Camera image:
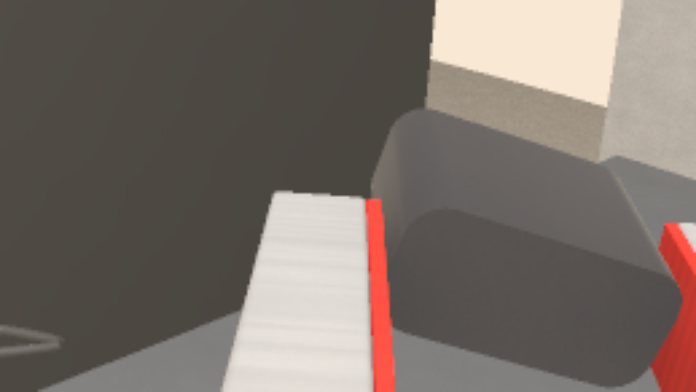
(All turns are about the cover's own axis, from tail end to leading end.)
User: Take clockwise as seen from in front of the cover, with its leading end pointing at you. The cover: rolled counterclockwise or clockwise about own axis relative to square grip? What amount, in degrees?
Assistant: Counterclockwise, 14°

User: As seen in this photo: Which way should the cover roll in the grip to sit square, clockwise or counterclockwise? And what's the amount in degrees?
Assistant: Counterclockwise, 14°
